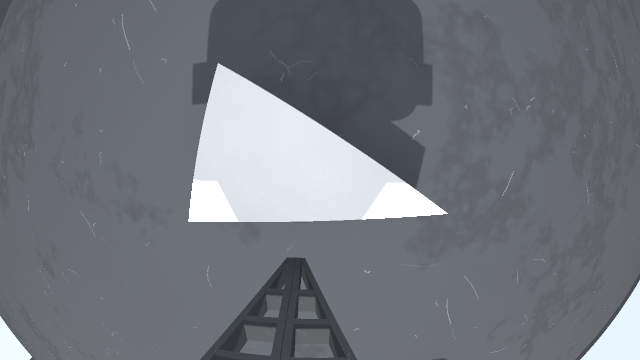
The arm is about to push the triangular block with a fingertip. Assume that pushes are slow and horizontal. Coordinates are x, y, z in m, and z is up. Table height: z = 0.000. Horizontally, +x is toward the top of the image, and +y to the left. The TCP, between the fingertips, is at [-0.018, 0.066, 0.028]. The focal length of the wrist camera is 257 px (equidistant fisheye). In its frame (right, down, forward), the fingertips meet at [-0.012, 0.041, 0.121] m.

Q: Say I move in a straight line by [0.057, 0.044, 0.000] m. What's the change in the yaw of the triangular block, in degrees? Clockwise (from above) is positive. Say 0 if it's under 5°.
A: 33
